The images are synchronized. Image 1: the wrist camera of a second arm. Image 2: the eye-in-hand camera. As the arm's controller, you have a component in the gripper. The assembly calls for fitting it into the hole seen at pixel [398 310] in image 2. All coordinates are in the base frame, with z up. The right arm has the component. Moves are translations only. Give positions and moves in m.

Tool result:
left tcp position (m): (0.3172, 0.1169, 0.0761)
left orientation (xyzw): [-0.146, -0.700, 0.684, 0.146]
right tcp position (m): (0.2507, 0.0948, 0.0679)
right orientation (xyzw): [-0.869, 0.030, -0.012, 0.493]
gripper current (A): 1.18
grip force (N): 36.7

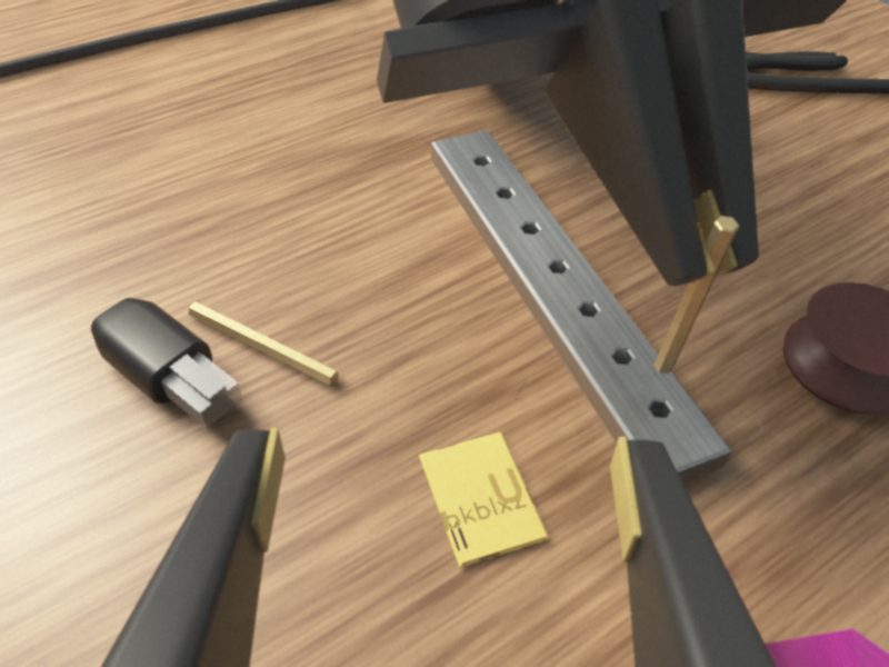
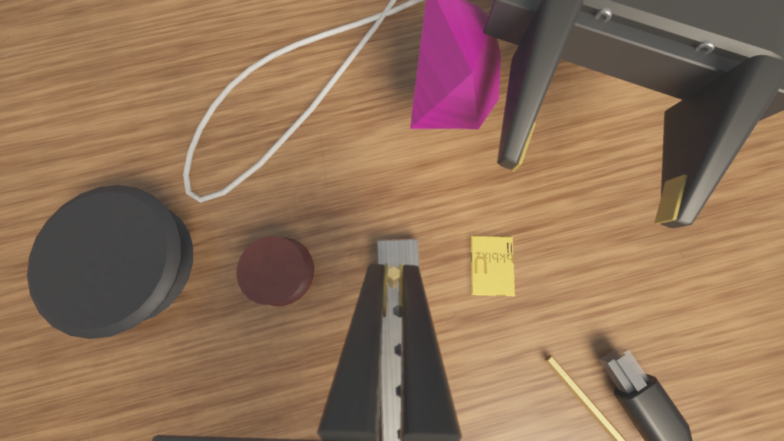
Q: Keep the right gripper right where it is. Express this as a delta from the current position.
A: (0.0000, 0.0000, 0.0000)
